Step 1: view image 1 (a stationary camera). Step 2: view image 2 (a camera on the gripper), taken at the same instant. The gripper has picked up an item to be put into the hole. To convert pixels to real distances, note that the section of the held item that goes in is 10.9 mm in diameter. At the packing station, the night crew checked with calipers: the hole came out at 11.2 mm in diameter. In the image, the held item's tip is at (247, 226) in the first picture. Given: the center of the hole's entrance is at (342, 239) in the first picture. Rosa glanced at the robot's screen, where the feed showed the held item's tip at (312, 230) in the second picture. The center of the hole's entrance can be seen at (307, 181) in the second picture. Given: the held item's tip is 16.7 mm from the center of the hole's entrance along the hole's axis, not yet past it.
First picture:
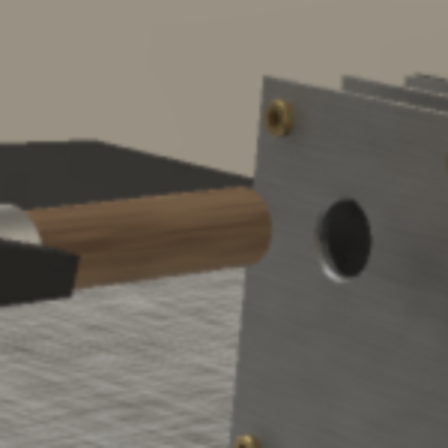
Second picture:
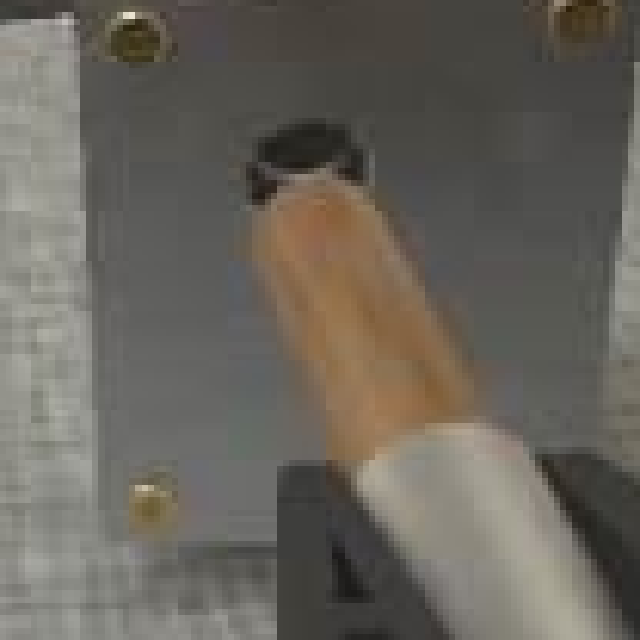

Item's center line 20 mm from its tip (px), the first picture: (141, 239)
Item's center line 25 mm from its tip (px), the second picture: (379, 373)
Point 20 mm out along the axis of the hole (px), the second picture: (319, 271)
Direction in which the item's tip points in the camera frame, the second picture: [-0.01, -0.52, 0.85]
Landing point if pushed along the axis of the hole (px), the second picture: (303, 158)
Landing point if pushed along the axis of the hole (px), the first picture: (342, 222)
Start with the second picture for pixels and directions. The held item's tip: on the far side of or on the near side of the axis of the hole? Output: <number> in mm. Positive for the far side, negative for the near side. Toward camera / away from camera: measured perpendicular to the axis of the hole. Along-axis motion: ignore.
-2.4
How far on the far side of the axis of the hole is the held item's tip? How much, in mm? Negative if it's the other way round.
-2.4
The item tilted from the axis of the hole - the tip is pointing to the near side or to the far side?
Near side
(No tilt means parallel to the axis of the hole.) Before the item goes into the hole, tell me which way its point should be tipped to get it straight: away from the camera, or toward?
Away
